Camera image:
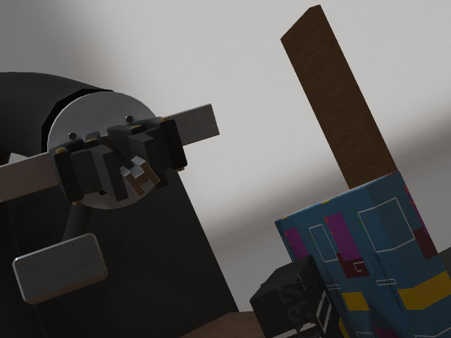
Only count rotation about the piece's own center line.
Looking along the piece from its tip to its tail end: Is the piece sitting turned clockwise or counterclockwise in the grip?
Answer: counterclockwise
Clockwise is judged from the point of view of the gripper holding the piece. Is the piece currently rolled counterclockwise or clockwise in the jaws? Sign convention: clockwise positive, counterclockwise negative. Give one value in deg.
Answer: +19
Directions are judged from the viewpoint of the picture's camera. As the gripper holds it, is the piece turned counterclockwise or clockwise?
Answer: counterclockwise
